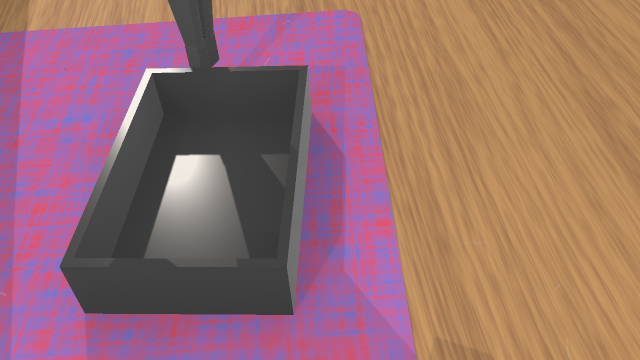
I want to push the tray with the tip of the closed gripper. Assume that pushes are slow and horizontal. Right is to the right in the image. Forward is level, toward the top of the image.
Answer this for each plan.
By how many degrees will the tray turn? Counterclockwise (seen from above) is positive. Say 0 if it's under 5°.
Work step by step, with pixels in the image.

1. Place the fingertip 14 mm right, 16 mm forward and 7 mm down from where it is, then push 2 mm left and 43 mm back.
Center of mass: [211, 182]
Path: [236, 61] to [224, 109]
The line of the push goes through the center of mass.
That leaves almost no lever to turn it.
Answer: 0
